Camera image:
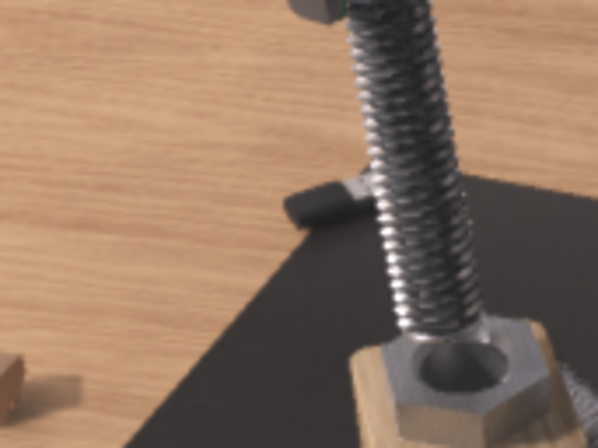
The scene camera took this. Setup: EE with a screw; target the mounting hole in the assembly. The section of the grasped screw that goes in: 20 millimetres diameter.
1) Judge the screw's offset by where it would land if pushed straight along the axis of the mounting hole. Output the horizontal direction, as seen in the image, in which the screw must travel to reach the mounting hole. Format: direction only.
right

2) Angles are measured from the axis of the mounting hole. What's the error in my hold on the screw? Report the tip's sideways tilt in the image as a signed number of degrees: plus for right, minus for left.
4.0°

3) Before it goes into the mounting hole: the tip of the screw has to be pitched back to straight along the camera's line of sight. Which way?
Away from the lens
